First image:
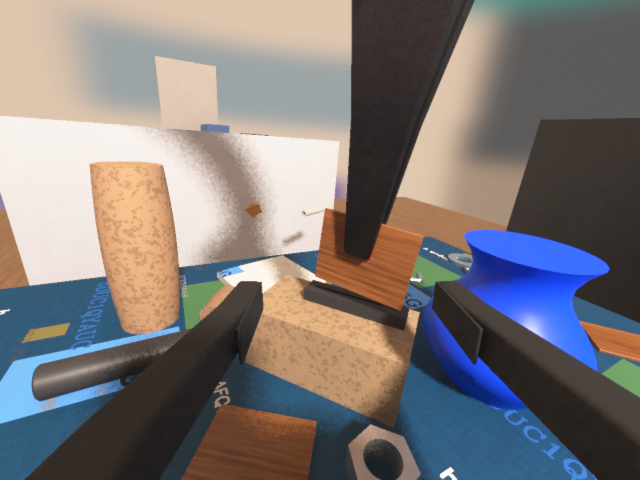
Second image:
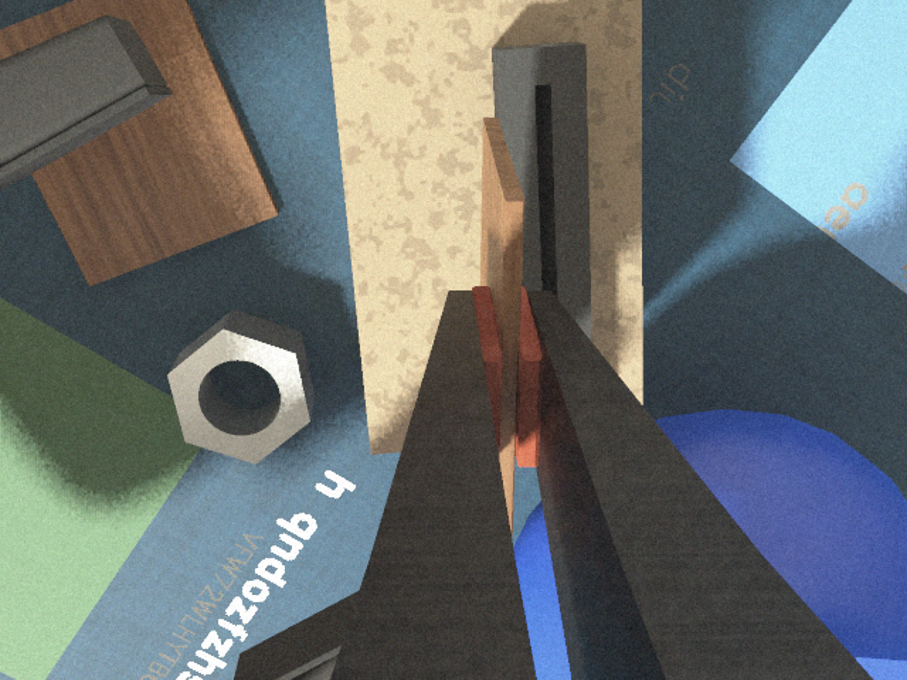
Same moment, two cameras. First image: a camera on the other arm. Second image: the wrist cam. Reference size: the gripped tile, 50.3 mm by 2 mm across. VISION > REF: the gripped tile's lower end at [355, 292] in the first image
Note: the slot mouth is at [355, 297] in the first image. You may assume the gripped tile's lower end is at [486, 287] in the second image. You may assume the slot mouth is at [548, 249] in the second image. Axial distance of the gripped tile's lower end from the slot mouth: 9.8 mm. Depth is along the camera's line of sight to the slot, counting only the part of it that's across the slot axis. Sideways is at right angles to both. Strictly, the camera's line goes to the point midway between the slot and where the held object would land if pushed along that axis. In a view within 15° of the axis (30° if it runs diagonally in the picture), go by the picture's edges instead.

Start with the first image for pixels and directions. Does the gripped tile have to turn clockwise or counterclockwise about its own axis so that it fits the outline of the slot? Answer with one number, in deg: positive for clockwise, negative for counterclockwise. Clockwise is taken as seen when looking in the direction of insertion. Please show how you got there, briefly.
Across its leading end, its midline runs from [315, 276] to [400, 310]
Matched to the slot, that would run from [314, 277] to [401, 308]
So it's rolled about 4° clockwise
=> -4
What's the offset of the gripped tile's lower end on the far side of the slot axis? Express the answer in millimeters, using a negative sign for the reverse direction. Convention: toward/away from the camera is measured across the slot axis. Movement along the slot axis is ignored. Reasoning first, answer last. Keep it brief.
The first image: leading end at [355, 292], slot at [355, 297]
The second image: leading end at [486, 287], slot at [548, 249]
Let g be the gap along the axis, d the offset away from the first image's camera, and s the offset to the right in the first image
s ≈ -0.2 mm
In the first image it looks 2.8 mm out along the axis: 0.86 g + 0.51 d = 2.8
In the second image it looks -10.6 mm across the axis (right is positive): 0.97 d - 0.25 s = -10.6
Solving: g = 9.8 mm, d = -11.0 mm
=> -11.0
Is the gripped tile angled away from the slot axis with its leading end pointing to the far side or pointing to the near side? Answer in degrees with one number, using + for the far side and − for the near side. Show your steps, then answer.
Leading end at [355, 292]
10 mm back along its center line: [359, 276]
If it were straight, that would be at [357, 275]
The difference has a component of 0.5 px to the near side
At about 0.83 px/mm, that's 0.5 / 0.83 = 0.6 mm
Its tail end leans asin(0.6 / 10) = 3° that way, so its leading end points to the far side
=> 3
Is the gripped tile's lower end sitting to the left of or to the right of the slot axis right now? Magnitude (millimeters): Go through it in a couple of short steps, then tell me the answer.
Leading end at [355, 292], slot at [355, 297]
Gap along the axis ≈ 9.8 mm
Pushed straight in, it lands at [353, 307]
Its miss has a component of 0.3 px left
Scale that way ≈ 1.76 px/mm
Offset = 0.3 / 1.76 = 0.2 mm
=> left, 0.2 mm
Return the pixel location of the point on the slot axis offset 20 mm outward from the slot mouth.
[359, 266]
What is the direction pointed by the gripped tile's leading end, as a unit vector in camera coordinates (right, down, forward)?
[-0.13, 0.91, 0.40]
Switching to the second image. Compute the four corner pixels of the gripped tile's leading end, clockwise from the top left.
[482, 118], [497, 118], [489, 434], [477, 434]
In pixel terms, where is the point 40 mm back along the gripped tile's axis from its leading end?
[506, 413]
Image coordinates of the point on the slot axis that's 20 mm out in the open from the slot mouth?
[569, 284]
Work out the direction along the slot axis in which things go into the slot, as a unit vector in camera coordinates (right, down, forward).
[-0.06, -0.32, 0.94]
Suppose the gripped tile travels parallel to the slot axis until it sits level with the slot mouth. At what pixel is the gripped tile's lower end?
[481, 270]
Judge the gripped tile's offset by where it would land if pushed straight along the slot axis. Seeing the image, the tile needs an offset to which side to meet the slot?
The right
